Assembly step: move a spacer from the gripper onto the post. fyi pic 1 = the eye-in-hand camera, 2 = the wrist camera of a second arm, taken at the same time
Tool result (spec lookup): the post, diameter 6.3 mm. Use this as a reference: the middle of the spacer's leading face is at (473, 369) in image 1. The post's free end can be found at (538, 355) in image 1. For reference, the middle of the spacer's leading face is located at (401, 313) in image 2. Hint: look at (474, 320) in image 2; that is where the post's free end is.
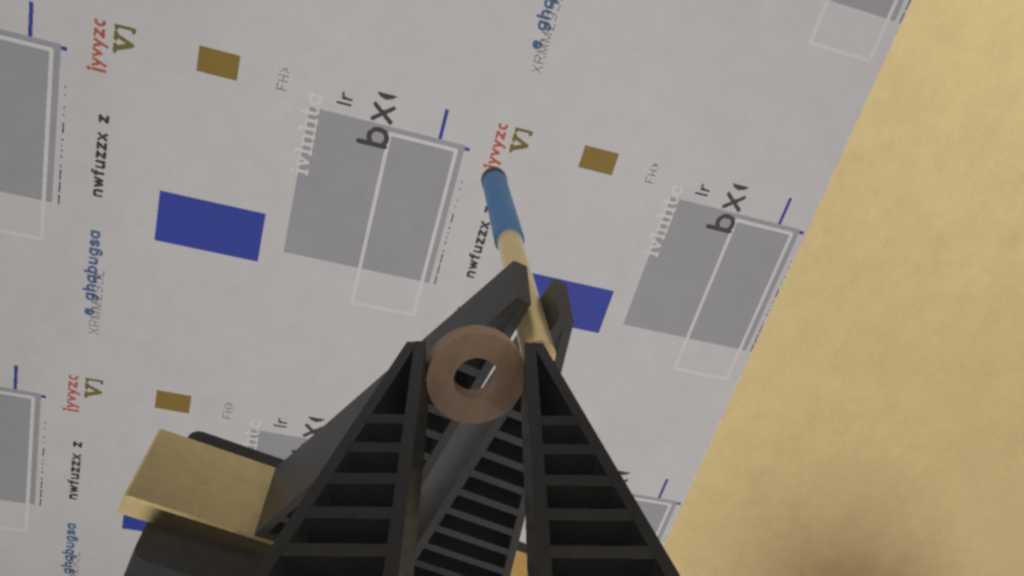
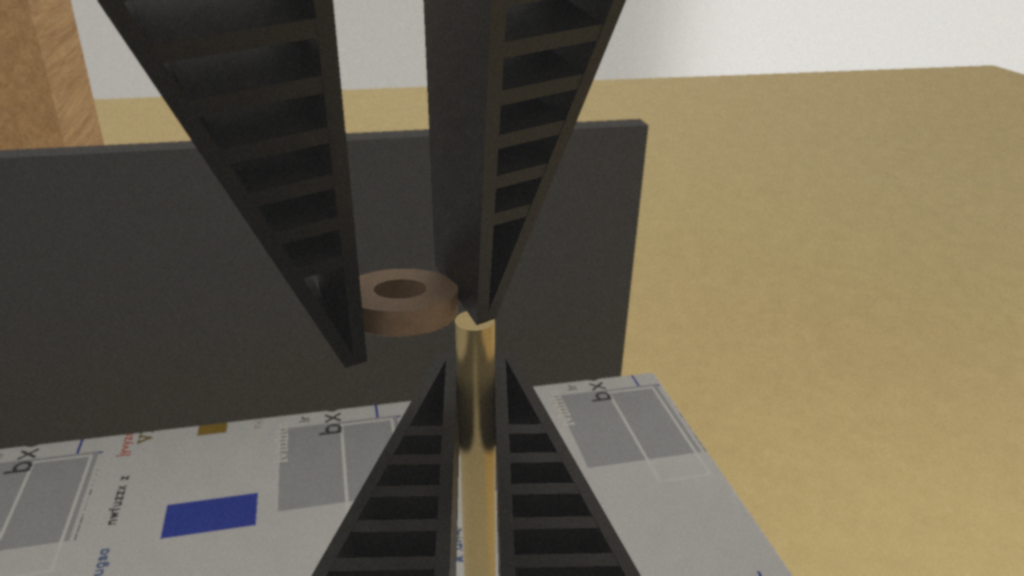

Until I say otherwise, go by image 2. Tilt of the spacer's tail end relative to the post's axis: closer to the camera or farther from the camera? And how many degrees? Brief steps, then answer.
If it were straight, the spacer would be seen about 60° from end-on
It's seen about 67° from end-on
Its tail end leans 67 - 60 = 7° farther from the camera, so its leading end points closer to the camera
Answer: 7° farther
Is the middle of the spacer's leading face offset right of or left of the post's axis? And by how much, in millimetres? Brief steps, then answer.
Leading end at (401, 313), post at (474, 320)
Gap along the axis ≈ 4.6 mm
Pushed straight on, it lands at (402, 339)
Its miss has a component of 72.7 px left
Scale that way ≈ 6.36 px/mm
Offset = 72.7 / 6.36 = 11.4 mm
Answer: 11.4 mm left
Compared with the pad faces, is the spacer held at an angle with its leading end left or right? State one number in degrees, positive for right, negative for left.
-8
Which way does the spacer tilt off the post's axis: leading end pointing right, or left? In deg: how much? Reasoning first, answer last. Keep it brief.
Leading end at (401, 313)
10 mm back along its center line: (398, 251)
If it were straight, that would be at (396, 254)
The difference has a component of 2.0 px right
At about 6.88 px/mm, that's 2.0 / 6.88 = 0.3 mm
Its tail end leans asin(0.3 / 10) = 2° that way, so its leading end points left
Answer: 2° left
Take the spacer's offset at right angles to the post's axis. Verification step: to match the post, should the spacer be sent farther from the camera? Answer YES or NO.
YES
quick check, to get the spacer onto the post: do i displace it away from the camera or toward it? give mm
away from the camera, 4.6 mm
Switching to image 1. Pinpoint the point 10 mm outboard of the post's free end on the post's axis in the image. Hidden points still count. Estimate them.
(546, 383)
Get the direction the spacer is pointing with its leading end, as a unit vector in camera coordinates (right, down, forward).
[-0.15, -0.31, 0.94]
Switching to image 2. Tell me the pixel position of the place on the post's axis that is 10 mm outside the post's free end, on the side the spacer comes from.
(473, 264)
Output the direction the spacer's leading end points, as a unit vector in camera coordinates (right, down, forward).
[-0.01, 0.93, 0.37]
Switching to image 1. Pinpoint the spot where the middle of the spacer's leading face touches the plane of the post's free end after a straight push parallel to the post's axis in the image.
(472, 357)
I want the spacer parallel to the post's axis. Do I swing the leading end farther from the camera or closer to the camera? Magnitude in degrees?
5° closer
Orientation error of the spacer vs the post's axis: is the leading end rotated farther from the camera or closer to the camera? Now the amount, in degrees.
5° farther
